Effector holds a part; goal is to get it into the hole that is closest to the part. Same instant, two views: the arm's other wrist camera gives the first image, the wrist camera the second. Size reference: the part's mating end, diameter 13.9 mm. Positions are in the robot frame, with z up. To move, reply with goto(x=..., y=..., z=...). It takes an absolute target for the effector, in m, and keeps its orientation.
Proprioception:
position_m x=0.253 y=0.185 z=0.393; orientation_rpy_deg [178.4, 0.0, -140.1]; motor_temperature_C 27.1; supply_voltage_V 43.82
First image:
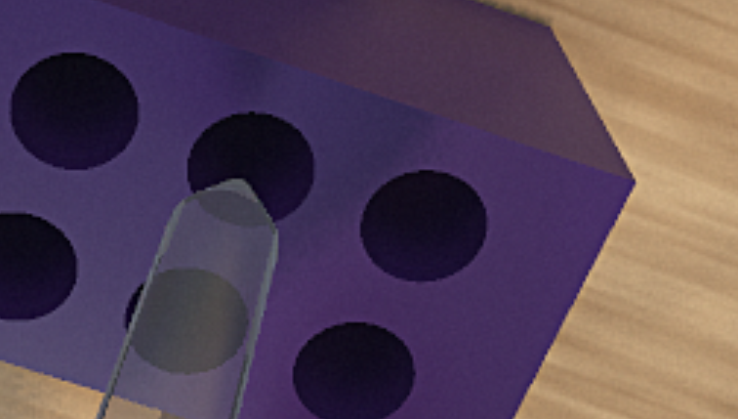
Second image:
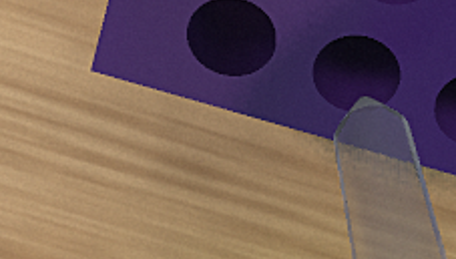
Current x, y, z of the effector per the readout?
x=0.253 y=0.185 z=0.393
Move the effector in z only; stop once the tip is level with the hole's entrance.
goto(x=0.253, y=0.185, z=0.384)
